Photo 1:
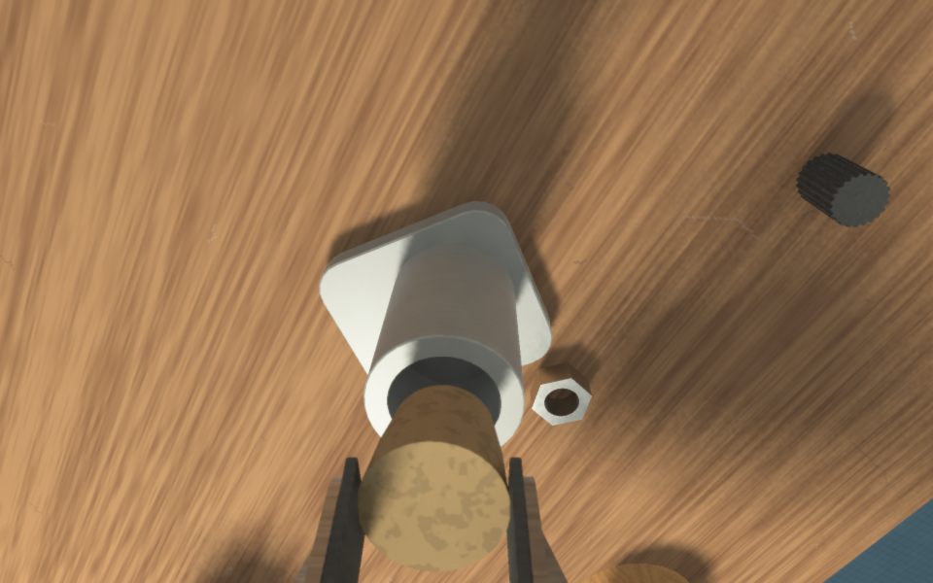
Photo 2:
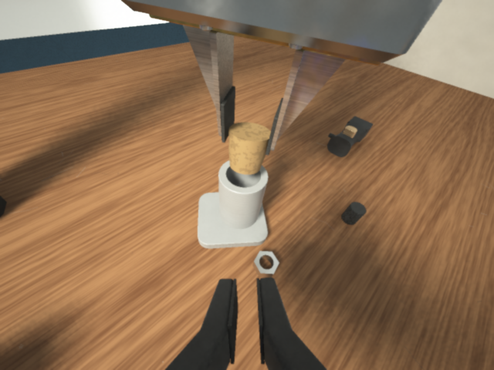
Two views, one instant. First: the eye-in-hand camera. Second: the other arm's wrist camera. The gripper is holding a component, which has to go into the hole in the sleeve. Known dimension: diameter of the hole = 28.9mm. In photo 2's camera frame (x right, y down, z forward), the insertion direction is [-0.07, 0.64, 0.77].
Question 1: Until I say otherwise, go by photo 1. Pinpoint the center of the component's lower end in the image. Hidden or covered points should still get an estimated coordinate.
[443, 431]

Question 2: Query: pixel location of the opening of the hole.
[444, 404]

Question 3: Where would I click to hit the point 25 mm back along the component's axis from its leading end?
[434, 498]

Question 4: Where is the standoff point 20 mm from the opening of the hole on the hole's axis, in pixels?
[438, 461]

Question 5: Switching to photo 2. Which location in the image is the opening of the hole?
[243, 174]

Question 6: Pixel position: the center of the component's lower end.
[245, 165]

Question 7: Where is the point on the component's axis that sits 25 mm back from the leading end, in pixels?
[249, 135]

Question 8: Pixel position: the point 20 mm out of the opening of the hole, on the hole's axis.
[245, 155]

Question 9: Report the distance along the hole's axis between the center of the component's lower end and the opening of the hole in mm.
10.1 mm

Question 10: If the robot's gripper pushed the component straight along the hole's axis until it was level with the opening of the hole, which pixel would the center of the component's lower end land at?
[244, 174]

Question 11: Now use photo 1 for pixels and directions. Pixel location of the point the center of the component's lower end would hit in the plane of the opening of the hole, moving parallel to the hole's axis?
[445, 404]

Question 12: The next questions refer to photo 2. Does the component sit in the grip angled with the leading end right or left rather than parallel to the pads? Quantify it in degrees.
Right, 2°

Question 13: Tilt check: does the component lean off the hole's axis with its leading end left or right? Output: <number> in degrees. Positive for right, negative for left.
-2

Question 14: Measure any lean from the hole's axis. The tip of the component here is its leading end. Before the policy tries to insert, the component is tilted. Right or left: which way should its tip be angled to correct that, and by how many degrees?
Right, 2 degrees

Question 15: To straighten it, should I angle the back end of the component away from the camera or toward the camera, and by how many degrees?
Toward the camera, 10 degrees
